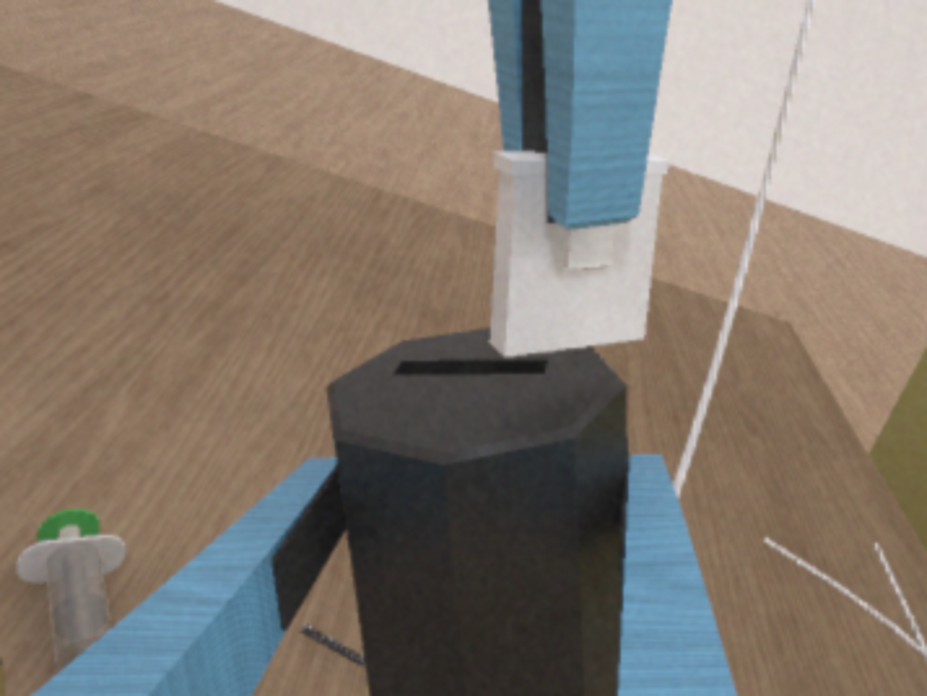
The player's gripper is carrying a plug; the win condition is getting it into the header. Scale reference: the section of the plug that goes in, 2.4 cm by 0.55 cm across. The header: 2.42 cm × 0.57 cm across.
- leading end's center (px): (569, 342)
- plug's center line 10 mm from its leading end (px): (574, 281)
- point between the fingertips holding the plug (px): (570, 212)
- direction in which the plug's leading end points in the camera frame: [-0.11, 0.95, 0.29]
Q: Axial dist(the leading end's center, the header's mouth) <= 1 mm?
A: no
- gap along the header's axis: 0.0061 m
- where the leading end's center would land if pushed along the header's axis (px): (570, 378)
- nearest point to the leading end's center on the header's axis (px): (468, 332)
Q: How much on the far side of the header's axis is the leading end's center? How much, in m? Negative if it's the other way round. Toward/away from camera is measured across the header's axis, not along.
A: -0.0071
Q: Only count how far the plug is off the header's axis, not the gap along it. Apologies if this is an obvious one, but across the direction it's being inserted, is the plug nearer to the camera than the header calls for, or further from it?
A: nearer
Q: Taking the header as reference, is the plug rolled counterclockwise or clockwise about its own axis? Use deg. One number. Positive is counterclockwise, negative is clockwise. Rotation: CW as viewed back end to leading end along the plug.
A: 32
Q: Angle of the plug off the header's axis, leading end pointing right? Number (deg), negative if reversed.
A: -7
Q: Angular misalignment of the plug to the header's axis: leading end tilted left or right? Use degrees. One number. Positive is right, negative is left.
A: -7
